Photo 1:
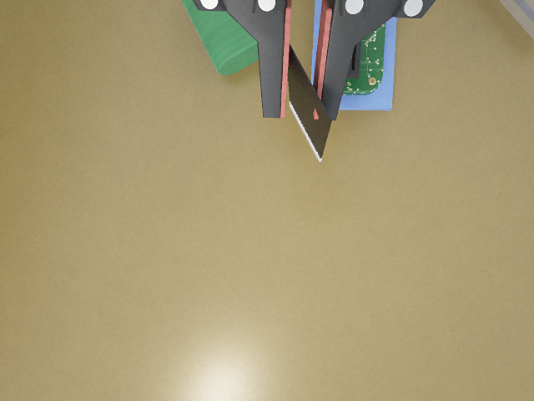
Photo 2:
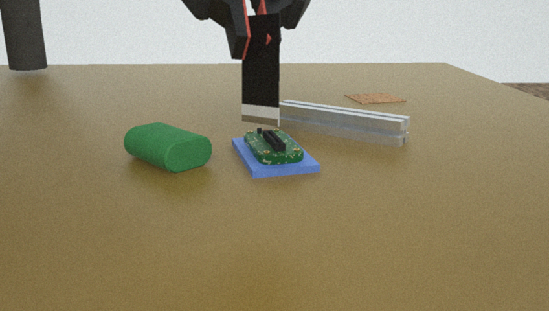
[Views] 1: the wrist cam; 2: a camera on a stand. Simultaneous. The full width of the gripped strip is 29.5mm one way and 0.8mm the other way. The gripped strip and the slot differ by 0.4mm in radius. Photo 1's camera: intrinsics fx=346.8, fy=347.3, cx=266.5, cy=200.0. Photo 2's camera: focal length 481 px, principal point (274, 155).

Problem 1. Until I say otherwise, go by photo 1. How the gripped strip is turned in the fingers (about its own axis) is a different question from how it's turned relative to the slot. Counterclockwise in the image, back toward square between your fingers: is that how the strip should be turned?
No
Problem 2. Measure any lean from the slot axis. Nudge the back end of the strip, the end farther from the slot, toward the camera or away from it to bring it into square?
Toward the camera
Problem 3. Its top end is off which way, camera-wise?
Away from the camera.
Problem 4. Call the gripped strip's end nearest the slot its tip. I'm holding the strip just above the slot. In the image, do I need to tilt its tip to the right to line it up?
Yes
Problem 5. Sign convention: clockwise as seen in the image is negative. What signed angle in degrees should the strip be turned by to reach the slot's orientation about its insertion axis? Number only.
-30.1
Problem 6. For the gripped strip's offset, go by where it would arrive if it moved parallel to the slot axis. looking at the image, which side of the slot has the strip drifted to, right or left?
left
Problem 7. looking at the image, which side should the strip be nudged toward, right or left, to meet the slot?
right
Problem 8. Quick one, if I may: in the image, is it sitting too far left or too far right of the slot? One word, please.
left
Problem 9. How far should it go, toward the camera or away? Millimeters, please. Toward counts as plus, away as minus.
-55 mm
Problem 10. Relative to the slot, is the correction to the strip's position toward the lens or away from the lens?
Away from the lens
